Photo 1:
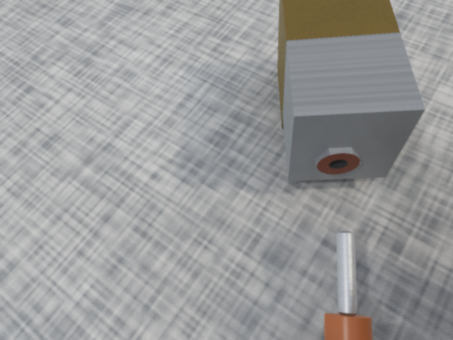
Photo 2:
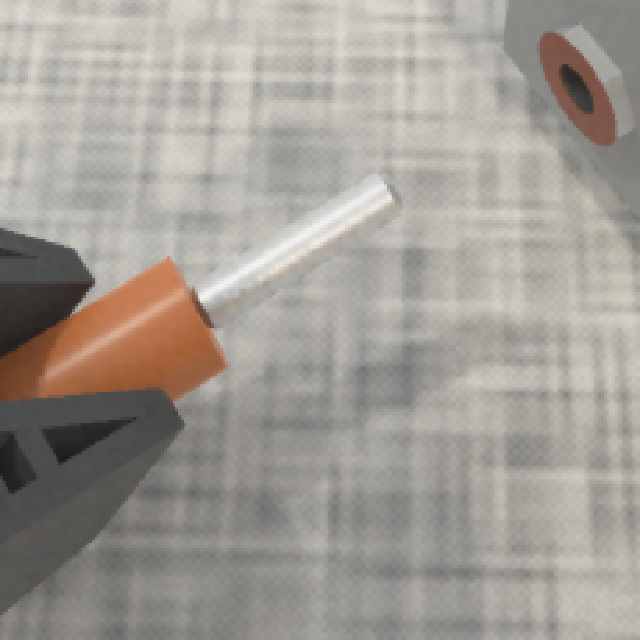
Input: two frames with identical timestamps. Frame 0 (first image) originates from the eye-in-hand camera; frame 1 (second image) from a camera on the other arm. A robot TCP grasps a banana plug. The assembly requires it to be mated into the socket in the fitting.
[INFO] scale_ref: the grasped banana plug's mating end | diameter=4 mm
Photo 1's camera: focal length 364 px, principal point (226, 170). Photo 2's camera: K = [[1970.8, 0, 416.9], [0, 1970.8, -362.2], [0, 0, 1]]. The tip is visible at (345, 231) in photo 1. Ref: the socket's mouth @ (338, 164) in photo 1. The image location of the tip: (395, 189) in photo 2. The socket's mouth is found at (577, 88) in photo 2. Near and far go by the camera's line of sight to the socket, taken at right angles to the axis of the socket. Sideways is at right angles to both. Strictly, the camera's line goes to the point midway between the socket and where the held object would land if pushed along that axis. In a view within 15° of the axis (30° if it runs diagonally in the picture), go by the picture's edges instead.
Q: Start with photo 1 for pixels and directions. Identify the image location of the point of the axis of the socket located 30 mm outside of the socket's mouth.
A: (357, 285)

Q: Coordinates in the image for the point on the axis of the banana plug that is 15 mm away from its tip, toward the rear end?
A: (347, 300)

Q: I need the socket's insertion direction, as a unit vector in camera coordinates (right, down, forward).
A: [0.01, -0.87, 0.49]

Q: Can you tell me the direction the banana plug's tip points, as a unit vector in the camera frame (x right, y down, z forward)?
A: [0.07, -0.95, 0.29]

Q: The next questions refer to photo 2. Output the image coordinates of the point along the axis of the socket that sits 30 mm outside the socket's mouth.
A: (271, 275)

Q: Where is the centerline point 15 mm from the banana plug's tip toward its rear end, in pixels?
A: (232, 290)

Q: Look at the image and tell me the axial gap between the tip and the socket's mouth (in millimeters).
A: 18 mm

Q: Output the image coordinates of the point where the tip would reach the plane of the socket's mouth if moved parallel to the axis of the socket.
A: (571, 82)

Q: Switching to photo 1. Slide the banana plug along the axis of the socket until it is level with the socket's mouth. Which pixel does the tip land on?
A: (334, 164)

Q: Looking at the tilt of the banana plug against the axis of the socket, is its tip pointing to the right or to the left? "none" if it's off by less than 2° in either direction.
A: right

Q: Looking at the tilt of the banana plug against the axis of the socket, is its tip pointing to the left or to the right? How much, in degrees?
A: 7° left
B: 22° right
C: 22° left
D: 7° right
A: D

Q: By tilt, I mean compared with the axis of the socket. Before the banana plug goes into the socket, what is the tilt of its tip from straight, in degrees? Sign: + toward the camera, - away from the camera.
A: +11°

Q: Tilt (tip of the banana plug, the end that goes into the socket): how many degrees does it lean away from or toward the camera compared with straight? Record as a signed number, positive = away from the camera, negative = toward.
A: -11°
